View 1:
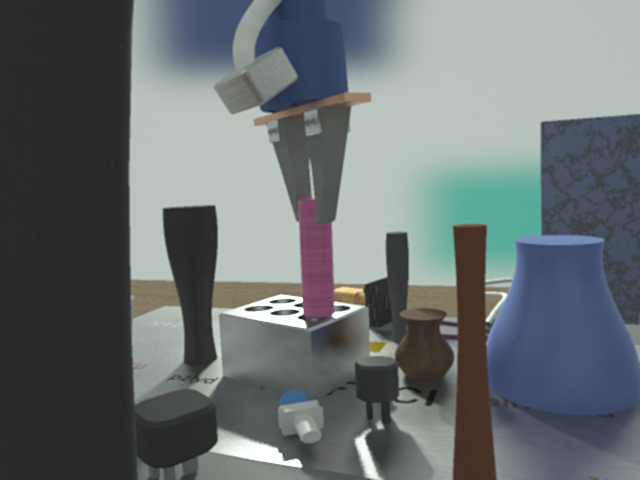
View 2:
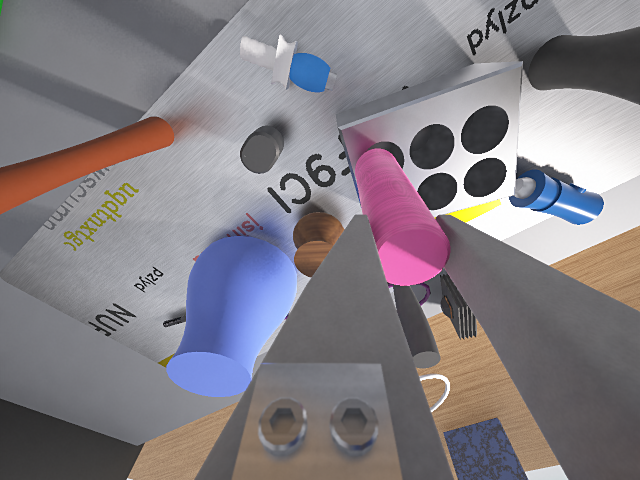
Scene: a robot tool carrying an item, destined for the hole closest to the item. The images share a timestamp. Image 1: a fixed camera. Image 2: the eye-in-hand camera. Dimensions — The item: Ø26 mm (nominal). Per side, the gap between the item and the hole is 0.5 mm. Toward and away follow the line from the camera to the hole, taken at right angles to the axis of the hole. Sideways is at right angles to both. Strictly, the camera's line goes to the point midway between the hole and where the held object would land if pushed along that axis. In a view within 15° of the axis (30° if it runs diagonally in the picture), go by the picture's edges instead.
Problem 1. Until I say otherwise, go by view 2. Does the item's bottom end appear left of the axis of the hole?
Yes

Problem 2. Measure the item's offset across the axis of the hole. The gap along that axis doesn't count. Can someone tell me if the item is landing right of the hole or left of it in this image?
It's landing left of it.

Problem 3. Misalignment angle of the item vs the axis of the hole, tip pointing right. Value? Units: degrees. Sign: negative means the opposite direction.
1.2

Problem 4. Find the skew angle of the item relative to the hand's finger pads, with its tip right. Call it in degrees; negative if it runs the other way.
1.3
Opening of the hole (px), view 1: [312, 316]
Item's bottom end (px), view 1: [318, 314]
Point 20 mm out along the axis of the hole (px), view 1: [311, 292]
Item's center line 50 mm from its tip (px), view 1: [316, 253]
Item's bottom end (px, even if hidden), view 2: [375, 169]
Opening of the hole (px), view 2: [382, 163]
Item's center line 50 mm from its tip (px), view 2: [388, 203]
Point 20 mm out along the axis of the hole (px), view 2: [388, 174]
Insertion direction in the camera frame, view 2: [0.00, -0.55, 0.84]
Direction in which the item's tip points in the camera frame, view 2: [0.02, -0.55, 0.84]
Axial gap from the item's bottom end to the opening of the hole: 0.0022 m
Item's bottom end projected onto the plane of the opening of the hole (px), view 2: [375, 168]
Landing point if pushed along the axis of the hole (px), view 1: [318, 317]

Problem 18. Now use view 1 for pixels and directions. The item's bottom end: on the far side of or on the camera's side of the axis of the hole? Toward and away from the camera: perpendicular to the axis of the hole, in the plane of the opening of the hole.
Camera's side

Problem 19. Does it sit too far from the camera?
No.
